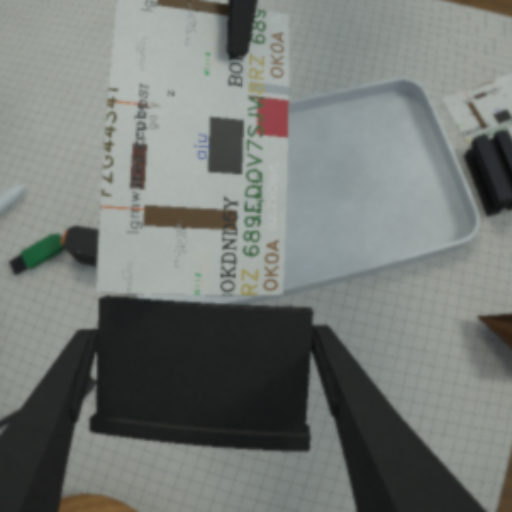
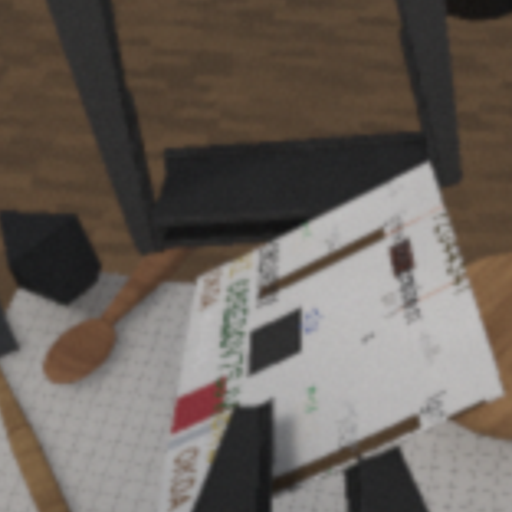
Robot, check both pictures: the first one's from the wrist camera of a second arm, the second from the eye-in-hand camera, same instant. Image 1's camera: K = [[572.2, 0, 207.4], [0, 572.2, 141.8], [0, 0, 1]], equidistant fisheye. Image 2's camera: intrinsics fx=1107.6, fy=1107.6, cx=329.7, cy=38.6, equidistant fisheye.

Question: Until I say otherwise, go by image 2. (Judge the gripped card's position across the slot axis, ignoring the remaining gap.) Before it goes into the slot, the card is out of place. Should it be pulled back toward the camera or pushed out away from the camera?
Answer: Pushed out

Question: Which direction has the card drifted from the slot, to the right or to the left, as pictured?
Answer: It has drifted to the right.

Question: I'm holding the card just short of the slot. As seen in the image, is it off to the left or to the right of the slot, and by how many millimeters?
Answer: To the right, 3 mm

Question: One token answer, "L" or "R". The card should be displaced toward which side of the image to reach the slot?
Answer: L

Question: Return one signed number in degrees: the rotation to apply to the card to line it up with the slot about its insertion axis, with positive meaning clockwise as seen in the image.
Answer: 25

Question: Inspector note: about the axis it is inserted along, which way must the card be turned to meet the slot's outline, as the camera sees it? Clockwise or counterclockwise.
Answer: clockwise

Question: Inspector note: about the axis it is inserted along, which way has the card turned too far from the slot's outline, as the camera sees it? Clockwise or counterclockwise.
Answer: counterclockwise

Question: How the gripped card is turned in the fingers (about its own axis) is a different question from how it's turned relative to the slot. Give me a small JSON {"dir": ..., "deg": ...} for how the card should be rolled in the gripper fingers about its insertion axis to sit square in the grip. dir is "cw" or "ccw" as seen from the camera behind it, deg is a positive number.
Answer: {"dir": "cw", "deg": 28}
